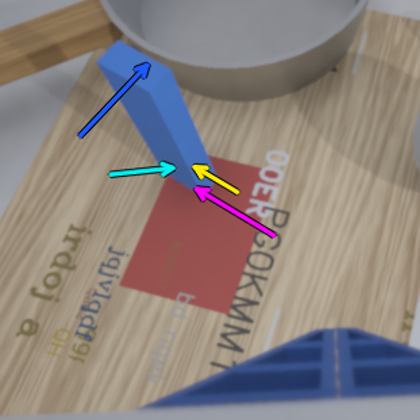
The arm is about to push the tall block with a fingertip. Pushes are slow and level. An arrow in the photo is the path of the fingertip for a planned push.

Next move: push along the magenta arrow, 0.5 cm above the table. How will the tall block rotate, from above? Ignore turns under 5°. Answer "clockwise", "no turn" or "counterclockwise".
clockwise
